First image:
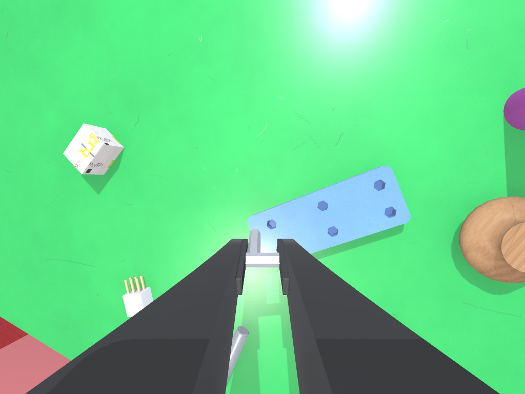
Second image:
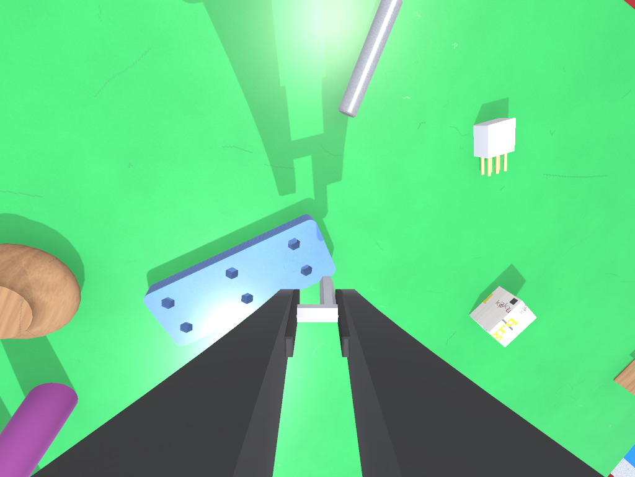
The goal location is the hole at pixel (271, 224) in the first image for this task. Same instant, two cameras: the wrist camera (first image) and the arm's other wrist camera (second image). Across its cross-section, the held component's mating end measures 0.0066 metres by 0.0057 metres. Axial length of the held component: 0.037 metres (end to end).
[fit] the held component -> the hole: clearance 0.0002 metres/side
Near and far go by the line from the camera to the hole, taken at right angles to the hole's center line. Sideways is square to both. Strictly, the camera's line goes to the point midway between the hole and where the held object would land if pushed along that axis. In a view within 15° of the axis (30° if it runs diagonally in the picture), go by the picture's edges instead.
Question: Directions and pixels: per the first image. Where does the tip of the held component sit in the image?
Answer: (255, 233)

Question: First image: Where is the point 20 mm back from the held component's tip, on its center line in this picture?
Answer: (254, 247)

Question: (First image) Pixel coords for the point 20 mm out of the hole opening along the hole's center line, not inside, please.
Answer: (264, 230)

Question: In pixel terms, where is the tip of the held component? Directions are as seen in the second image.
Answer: (326, 281)

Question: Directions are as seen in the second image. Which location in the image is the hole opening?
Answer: (306, 270)

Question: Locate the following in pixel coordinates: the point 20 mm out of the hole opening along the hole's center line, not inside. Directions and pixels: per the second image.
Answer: (314, 289)

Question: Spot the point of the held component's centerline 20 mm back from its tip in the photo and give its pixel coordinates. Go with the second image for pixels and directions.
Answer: (327, 298)

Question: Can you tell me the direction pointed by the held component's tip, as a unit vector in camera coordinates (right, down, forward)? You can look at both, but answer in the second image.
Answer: [0.00, -0.22, 0.98]

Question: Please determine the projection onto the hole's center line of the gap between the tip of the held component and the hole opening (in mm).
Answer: 18.3

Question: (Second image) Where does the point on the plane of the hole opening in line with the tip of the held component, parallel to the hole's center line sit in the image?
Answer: (317, 265)

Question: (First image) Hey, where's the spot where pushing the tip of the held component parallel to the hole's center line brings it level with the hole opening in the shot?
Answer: (262, 227)

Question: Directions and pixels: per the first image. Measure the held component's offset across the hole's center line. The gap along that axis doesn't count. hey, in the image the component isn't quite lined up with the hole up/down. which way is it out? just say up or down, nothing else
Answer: down

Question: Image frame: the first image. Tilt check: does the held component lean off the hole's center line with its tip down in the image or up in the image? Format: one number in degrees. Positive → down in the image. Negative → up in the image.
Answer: -9

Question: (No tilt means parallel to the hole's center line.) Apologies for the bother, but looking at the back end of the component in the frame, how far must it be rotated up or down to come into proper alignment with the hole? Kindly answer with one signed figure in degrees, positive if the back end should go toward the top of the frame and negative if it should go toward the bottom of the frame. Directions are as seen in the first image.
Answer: +9°

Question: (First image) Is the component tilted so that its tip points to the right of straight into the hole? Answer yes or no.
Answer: no

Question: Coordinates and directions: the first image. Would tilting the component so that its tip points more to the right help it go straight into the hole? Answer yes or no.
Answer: yes

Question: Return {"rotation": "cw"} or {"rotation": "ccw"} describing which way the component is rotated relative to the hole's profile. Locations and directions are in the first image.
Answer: {"rotation": "cw"}

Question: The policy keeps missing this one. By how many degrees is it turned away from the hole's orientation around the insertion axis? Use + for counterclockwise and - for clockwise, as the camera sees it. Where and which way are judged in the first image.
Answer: -23°

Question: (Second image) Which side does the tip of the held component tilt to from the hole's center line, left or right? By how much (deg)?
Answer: 9° right

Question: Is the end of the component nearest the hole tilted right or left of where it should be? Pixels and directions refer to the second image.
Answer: right
